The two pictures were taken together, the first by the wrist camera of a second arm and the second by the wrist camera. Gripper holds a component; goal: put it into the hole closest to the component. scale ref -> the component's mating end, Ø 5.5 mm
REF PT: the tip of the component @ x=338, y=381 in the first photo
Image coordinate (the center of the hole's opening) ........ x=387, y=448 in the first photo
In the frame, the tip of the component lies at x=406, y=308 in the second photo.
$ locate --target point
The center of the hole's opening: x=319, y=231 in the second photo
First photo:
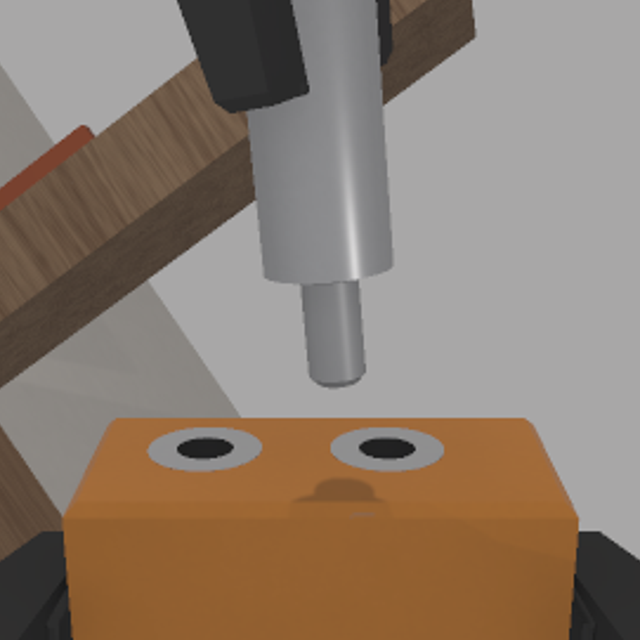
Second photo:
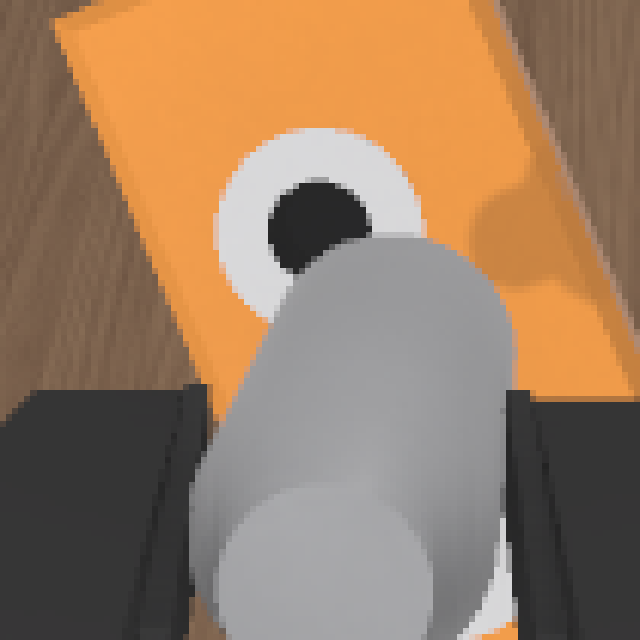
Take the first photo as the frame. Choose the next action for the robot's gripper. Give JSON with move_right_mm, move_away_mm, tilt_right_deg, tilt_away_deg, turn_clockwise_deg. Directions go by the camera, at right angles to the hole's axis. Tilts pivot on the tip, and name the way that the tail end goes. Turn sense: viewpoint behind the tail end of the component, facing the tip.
{"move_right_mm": 4.9, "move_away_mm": 3.9, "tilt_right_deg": 5, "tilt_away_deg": -2, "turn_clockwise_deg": 0}
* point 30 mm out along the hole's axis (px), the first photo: x=393, y=149
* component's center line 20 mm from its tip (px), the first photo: x=320, y=172
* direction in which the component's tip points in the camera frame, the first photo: [0.09, 0.95, 0.30]
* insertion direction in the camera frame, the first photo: [0.00, 0.94, 0.34]
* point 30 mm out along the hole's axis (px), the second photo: x=261, y=290
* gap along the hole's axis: 8.5 mm
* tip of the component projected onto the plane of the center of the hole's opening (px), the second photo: x=415, y=290
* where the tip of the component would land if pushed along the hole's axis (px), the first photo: x=337, y=462
